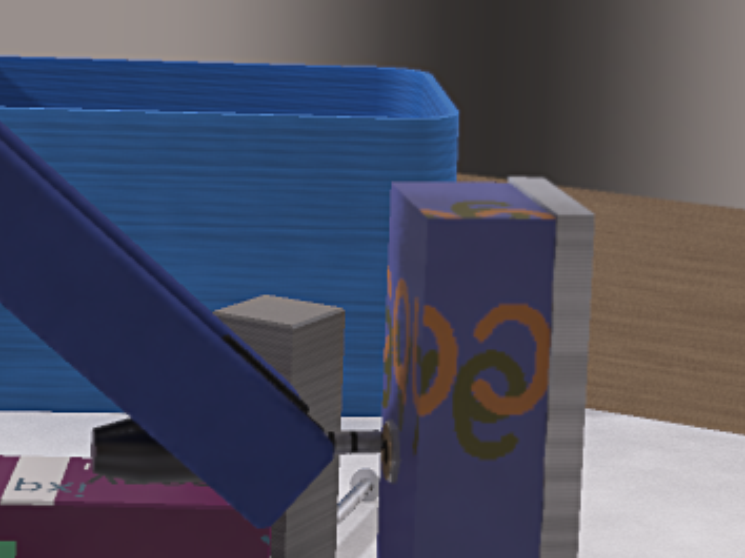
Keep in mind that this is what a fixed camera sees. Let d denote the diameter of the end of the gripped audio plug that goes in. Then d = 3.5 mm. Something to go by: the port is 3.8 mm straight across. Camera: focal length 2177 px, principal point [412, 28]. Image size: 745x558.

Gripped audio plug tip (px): [382, 441]
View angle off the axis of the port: 79.5 deg
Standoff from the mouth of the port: 0.2 mm
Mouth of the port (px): [386, 451]
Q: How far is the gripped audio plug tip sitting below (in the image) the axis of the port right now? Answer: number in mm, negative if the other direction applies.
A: -1.5
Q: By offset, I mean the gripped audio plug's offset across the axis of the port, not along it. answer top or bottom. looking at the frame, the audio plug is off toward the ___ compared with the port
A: top
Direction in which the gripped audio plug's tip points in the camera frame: [0.97, 0.01, 0.24]
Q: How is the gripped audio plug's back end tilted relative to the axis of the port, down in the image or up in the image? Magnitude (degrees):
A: Down, 0.8 deg
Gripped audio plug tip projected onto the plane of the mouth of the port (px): [383, 441]
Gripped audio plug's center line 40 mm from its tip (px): [120, 449]
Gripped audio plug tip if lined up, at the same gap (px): [384, 451]
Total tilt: 2.8 deg
